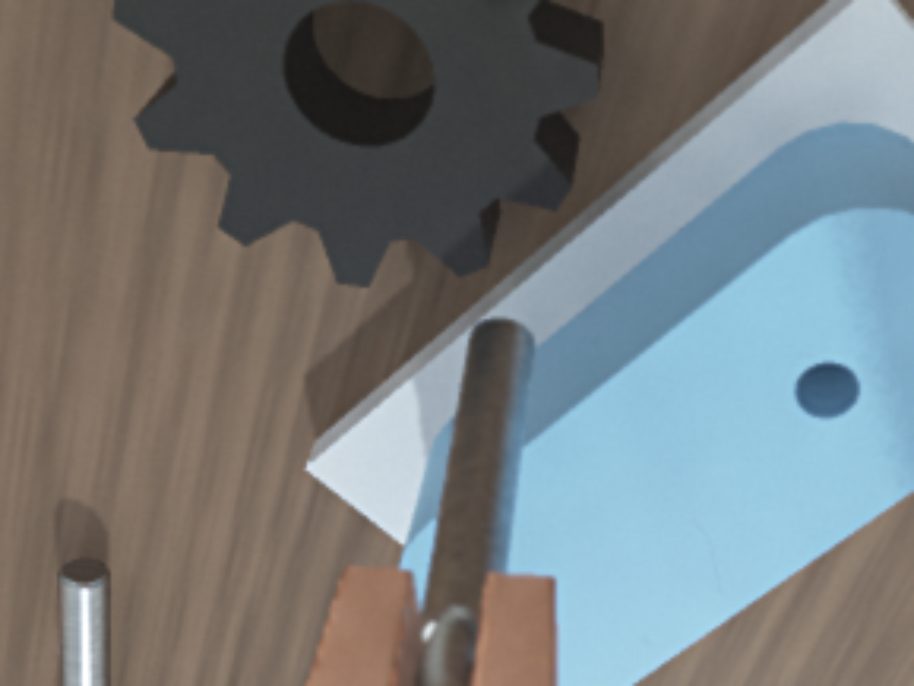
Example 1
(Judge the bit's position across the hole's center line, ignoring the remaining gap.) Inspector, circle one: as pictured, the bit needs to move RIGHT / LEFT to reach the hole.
Right
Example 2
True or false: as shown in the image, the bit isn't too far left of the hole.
False
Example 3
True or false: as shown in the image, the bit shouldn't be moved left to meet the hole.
True
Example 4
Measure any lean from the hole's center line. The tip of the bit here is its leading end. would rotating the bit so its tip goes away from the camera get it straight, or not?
yes
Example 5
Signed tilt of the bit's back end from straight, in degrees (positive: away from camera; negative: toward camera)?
+11°
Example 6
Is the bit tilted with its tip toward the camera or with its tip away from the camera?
It's tilted 11° with its tip toward the camera.
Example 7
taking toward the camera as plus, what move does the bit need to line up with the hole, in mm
-6.9 mm
